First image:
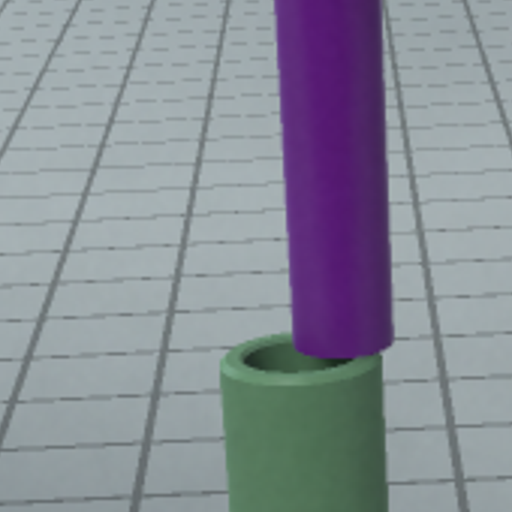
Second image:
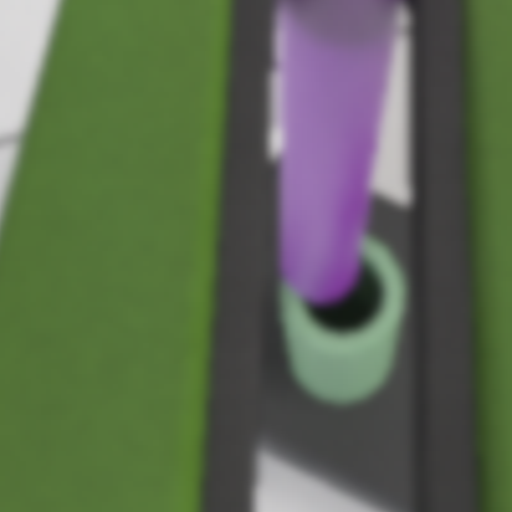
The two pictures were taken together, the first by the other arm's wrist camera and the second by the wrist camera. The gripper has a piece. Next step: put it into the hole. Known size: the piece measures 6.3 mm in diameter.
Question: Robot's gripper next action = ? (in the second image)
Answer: Move the piece 1.9 mm to the right and 2.3 mm toward the bottom of the picture. Then guide it straight in.
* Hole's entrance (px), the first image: (300, 353)
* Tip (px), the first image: (343, 342)
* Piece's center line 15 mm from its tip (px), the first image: (332, 99)
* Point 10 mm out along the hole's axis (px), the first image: (290, 192)
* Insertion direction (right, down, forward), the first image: [0.06, 0.91, 0.40]
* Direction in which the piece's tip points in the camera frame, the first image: [0.06, 0.90, 0.42]
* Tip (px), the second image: (320, 263)
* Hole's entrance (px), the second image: (342, 291)
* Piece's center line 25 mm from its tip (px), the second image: (324, 202)
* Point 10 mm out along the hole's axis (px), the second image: (342, 271)
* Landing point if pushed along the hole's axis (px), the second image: (320, 263)
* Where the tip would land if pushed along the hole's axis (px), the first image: (343, 345)

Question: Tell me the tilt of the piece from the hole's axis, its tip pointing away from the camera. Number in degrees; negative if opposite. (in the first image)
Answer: +1
